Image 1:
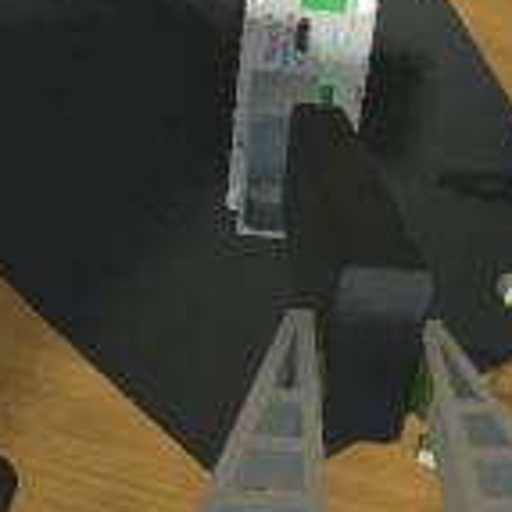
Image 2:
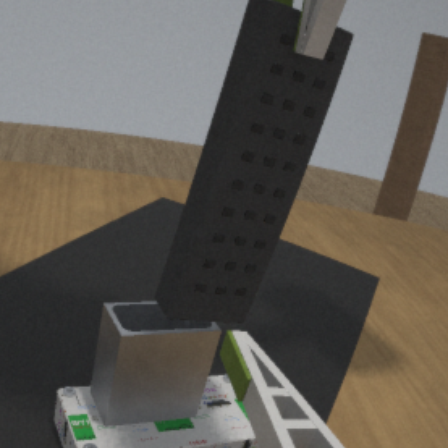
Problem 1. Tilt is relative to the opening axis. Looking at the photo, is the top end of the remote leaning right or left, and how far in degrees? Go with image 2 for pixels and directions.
Right, 6°

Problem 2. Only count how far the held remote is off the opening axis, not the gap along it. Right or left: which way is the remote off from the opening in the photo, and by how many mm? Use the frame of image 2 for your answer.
Right, 16.2 mm

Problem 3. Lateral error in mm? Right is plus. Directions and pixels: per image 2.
16.2 mm

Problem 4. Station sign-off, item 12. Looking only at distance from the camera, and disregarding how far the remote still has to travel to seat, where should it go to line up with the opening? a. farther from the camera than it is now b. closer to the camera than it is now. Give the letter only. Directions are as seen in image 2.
a

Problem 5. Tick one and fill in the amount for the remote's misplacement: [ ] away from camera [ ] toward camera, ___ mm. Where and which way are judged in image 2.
Toward camera, 3.3 mm
